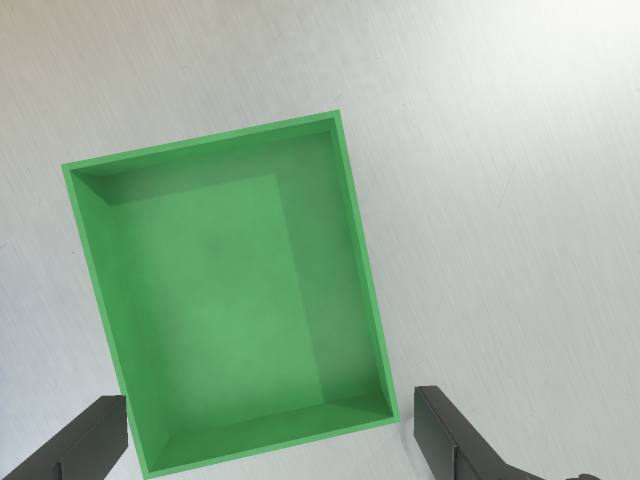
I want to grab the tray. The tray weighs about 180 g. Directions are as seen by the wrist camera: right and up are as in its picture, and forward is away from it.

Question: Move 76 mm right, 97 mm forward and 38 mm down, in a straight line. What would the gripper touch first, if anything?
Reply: Nothing

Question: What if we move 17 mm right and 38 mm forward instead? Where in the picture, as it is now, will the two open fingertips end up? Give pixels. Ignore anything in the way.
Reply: [214, 376] and [430, 370]

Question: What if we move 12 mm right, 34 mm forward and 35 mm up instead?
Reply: [199, 297] and [422, 293]
